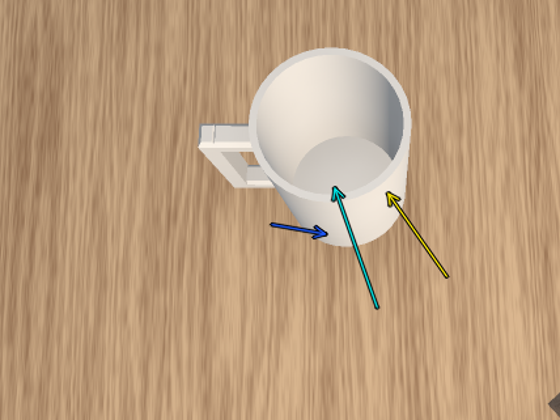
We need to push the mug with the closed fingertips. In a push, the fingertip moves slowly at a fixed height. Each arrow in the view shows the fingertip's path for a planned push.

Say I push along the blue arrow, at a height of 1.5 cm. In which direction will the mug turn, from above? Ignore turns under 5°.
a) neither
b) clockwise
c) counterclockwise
c
